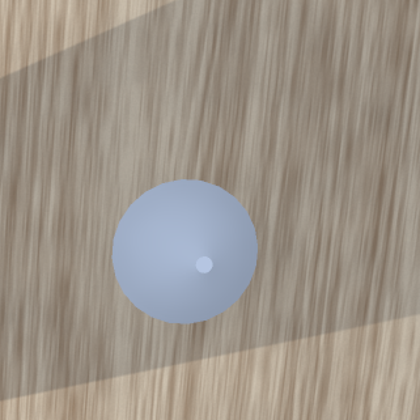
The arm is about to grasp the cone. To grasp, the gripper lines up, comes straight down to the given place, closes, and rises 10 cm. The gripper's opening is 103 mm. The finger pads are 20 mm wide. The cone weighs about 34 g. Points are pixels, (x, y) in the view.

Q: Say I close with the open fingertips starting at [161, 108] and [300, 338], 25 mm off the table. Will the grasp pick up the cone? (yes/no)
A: no
